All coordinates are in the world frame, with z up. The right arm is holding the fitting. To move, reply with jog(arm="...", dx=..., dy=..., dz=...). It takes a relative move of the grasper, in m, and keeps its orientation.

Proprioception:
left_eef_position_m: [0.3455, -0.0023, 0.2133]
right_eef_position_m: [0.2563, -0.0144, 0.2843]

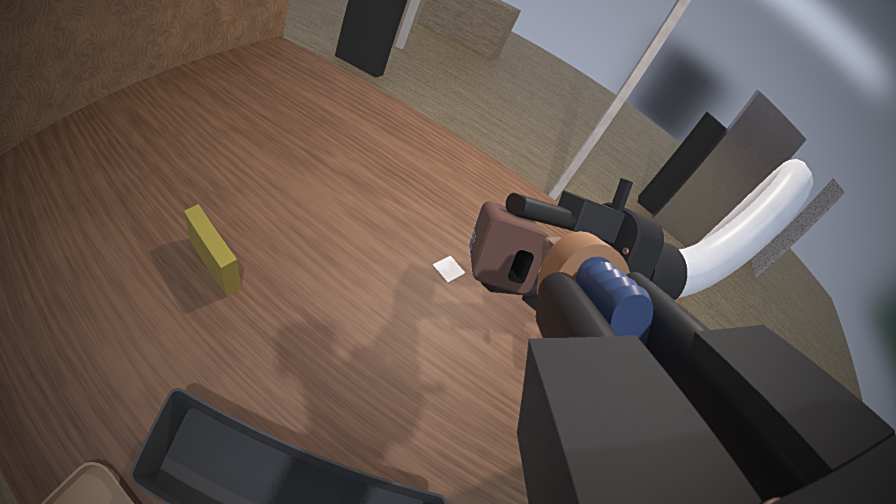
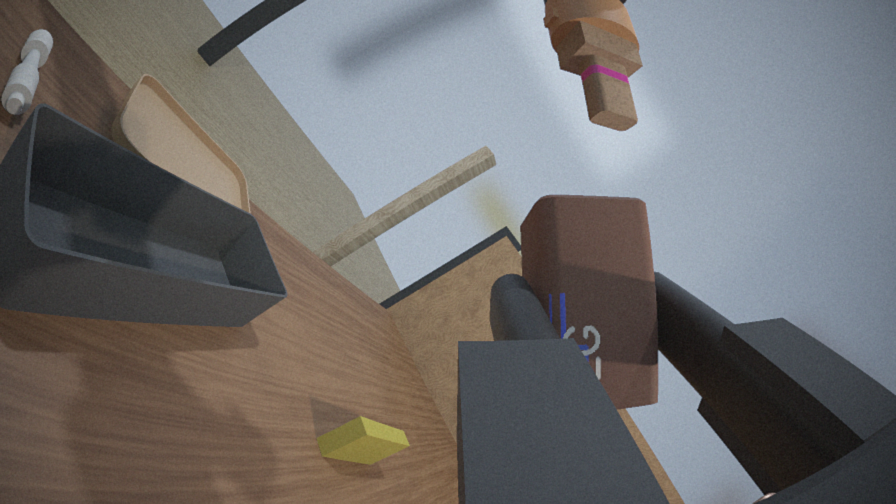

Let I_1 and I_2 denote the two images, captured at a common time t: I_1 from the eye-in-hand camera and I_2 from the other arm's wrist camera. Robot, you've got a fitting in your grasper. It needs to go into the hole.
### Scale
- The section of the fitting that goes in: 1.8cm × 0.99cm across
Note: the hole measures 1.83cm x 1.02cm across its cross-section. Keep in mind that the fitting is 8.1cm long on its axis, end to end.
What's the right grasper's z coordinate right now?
0.2843 m
